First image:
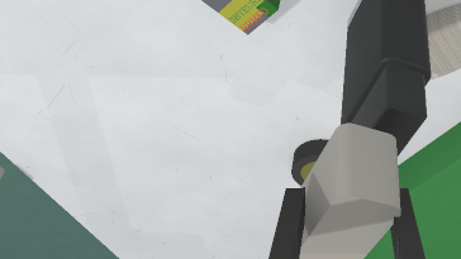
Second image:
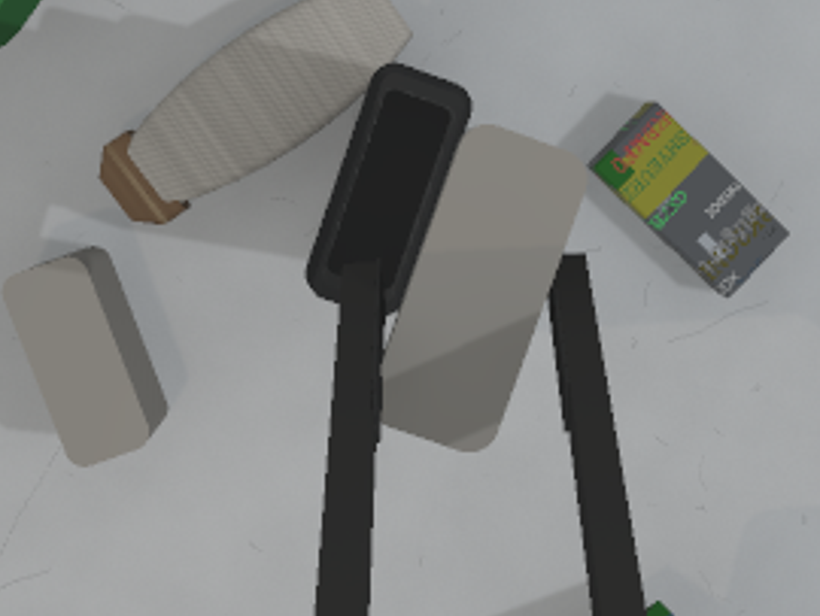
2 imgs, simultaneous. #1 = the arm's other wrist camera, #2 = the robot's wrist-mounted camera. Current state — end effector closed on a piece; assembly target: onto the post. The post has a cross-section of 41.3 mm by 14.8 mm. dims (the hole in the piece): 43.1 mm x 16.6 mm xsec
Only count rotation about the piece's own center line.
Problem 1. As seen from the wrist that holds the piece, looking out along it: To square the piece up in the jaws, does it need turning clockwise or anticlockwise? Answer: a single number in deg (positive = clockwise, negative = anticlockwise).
-22
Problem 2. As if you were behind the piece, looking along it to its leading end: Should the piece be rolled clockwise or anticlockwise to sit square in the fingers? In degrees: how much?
Anticlockwise, 22°
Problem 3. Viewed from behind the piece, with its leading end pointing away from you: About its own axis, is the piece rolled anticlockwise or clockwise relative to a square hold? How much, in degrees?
Clockwise, 22°
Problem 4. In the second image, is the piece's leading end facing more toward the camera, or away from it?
Away
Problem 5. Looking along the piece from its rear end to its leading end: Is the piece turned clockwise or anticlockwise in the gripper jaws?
Clockwise
